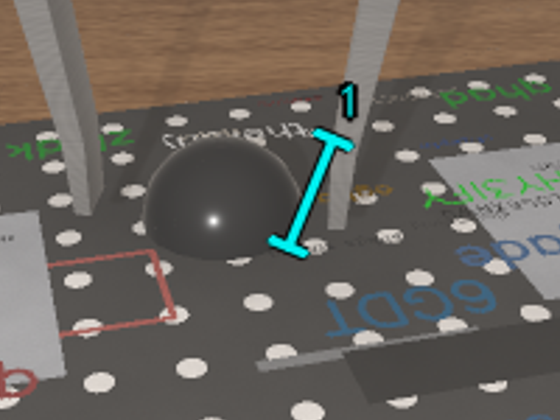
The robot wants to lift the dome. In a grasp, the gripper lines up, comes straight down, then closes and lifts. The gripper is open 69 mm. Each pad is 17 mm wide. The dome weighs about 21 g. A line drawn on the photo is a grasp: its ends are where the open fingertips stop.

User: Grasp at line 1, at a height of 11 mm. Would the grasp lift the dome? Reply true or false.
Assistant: false
